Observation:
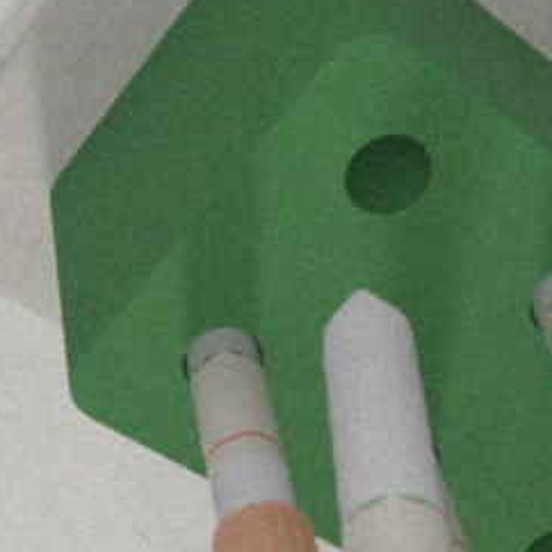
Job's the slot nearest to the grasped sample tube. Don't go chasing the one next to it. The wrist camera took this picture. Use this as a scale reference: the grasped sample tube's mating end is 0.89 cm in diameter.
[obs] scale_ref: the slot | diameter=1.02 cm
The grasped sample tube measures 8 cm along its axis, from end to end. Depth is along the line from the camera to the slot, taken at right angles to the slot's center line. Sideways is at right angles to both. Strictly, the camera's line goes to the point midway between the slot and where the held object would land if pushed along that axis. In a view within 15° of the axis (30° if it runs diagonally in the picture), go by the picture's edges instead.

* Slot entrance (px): x=388, y=175
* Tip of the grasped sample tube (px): x=361, y=299
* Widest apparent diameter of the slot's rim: 91 px
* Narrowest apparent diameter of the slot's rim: 76 px
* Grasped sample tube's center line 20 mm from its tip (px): x=376, y=408
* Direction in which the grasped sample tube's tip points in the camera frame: [0.00, -0.65, 0.76]
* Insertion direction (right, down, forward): [-0.12, -0.69, 0.72]
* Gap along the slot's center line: 24.0 mm
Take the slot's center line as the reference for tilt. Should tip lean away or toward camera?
toward
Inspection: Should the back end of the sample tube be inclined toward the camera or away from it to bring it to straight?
The back end should be inclined 6° away from the camera.
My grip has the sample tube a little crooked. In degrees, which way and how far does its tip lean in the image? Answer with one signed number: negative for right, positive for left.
-5°
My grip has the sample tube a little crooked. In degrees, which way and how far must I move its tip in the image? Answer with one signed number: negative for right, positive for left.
5°
